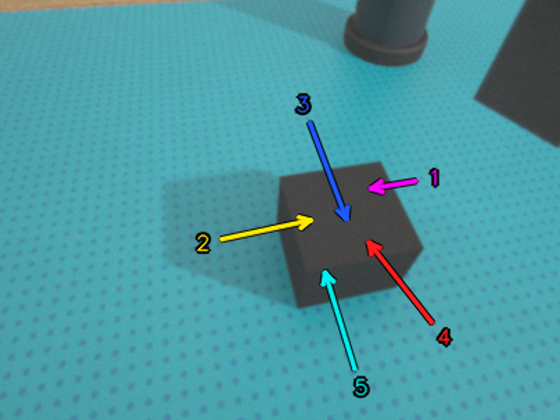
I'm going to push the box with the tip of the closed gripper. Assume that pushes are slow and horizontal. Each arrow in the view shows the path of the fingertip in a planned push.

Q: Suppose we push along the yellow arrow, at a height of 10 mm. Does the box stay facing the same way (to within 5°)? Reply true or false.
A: false
